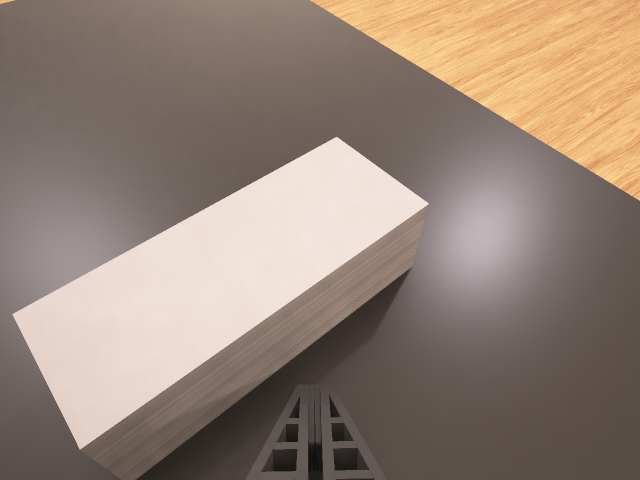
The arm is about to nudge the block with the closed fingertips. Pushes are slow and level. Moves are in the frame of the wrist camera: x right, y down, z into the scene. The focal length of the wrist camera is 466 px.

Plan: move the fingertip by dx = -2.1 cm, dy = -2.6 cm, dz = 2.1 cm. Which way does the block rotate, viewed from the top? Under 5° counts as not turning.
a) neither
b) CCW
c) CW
a

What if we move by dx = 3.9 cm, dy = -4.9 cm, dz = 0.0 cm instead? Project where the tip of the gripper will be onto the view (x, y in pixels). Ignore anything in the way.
[424, 260]

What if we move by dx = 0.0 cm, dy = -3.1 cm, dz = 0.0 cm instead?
[314, 308]
